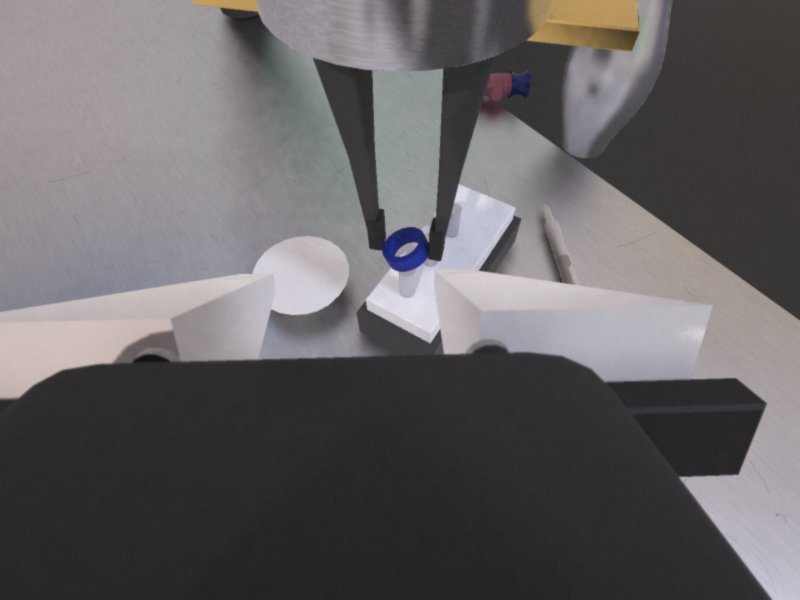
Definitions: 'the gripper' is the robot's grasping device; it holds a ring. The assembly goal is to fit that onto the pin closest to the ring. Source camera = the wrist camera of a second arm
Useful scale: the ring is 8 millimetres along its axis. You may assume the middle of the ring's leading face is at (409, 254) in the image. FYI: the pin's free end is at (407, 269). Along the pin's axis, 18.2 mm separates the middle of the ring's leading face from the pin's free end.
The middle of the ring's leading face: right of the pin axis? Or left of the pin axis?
right
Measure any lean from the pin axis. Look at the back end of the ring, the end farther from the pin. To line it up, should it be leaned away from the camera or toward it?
Toward it
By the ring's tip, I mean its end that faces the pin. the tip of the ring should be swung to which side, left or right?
left
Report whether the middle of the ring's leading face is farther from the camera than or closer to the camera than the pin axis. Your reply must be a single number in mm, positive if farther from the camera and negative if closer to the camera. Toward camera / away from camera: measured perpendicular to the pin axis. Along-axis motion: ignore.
-4.2
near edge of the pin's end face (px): (407, 276)
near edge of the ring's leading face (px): (408, 271)
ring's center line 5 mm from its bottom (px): (405, 247)
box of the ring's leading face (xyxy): [388, 237, 430, 272]
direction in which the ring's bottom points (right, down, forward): [0.37, 0.57, 0.73]
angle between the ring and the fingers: 21 degrees
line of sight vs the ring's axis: 47 degrees
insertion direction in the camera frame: [0.02, 0.55, 0.84]
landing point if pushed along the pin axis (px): (409, 276)
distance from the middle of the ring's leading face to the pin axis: 4.4 mm
